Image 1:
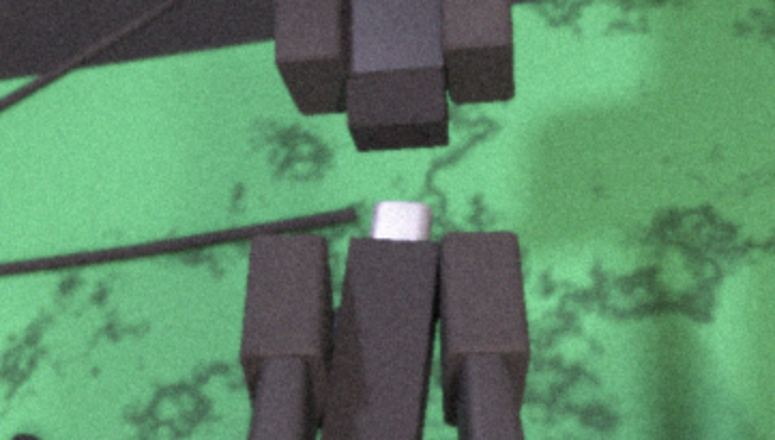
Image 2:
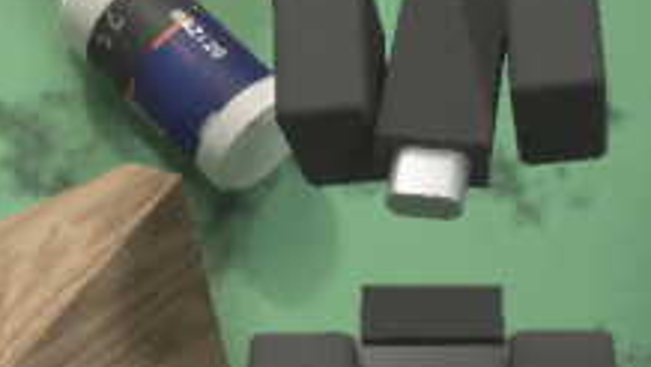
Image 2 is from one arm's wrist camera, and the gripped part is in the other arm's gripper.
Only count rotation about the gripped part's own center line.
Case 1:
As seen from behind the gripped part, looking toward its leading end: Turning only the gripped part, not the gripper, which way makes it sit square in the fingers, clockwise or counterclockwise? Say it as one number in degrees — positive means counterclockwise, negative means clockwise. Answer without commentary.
-7

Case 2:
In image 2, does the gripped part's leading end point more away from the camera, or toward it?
toward

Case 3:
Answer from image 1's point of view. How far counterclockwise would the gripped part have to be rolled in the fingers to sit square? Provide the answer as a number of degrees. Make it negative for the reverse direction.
-7

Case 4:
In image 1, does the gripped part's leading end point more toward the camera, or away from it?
away
